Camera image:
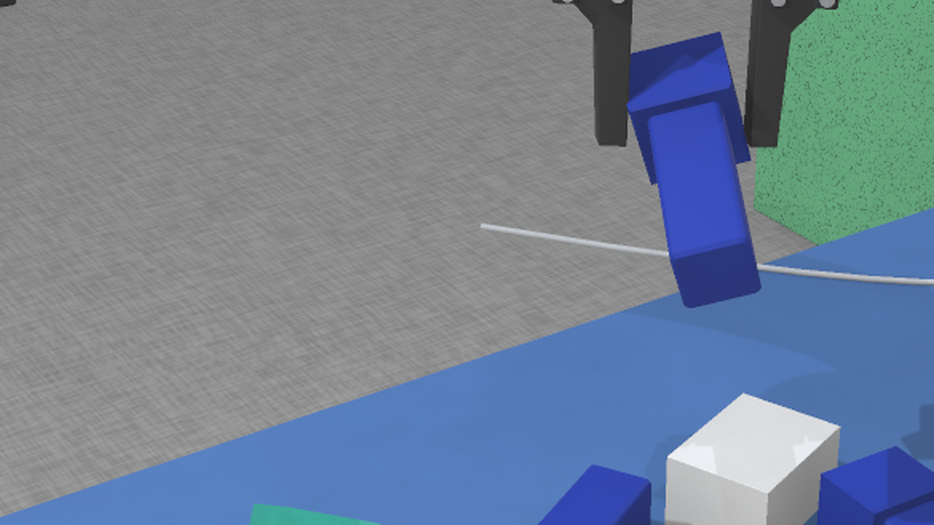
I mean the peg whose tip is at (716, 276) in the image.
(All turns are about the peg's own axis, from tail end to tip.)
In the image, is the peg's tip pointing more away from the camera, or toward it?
Toward
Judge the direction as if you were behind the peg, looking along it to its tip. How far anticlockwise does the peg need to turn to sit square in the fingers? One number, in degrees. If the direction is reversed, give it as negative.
+19
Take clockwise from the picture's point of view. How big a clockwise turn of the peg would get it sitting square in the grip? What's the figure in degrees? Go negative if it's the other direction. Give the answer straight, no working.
+19
